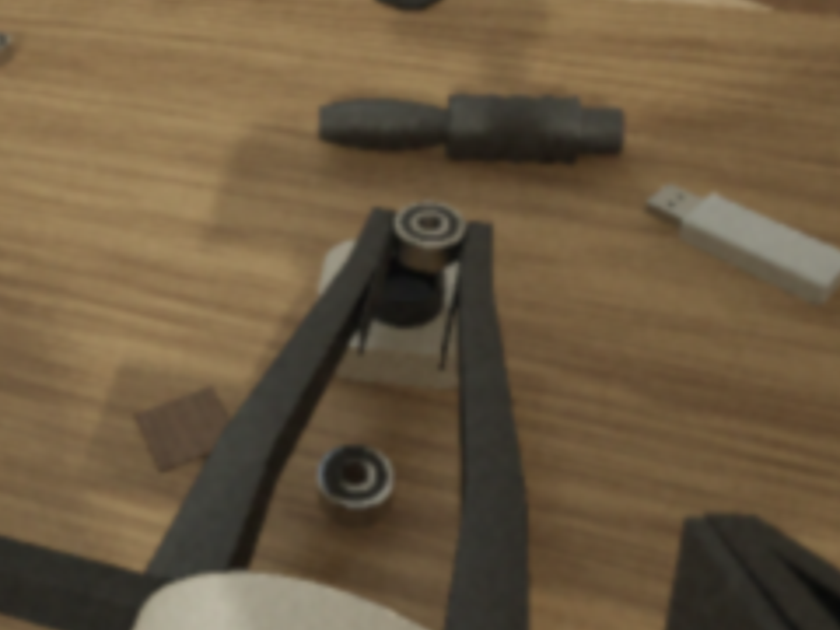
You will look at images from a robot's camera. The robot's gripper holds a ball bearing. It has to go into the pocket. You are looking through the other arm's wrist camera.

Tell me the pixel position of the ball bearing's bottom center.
[428, 247]

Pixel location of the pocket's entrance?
[403, 276]

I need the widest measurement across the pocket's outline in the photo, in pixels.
69

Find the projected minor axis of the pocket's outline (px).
45

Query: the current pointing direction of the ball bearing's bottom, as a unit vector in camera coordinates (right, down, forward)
[0.06, 0.79, 0.61]

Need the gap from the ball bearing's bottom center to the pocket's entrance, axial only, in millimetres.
10.1

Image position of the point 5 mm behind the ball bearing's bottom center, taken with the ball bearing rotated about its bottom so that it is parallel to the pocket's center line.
[429, 231]

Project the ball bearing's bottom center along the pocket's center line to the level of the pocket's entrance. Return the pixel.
[426, 278]

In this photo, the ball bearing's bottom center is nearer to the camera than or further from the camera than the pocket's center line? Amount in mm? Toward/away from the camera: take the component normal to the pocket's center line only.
0.1 mm nearer
